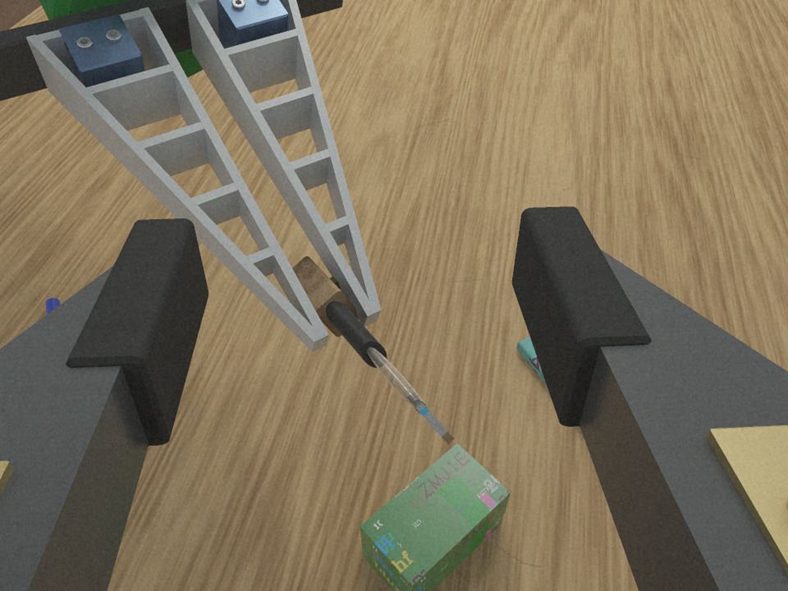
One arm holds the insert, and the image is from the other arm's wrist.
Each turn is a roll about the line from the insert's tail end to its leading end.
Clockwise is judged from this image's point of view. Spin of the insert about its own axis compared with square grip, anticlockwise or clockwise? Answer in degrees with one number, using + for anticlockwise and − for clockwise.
23
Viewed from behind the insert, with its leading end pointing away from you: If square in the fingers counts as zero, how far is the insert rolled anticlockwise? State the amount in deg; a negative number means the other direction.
-23
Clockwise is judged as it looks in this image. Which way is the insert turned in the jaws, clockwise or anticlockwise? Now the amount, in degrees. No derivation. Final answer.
anticlockwise, 23 degrees
